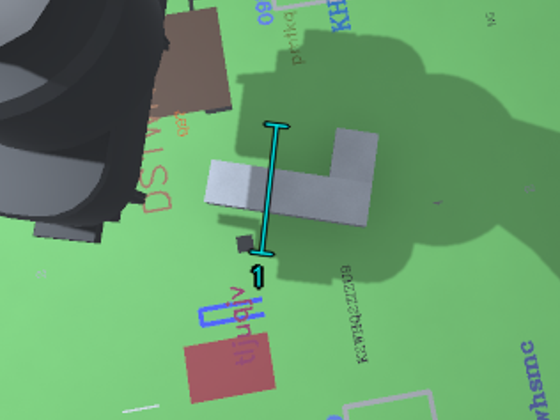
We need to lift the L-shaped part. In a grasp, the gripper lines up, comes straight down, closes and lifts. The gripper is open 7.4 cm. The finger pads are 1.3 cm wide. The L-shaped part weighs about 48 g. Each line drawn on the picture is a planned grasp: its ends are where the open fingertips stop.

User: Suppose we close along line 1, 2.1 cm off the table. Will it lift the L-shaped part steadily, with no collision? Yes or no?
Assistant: No
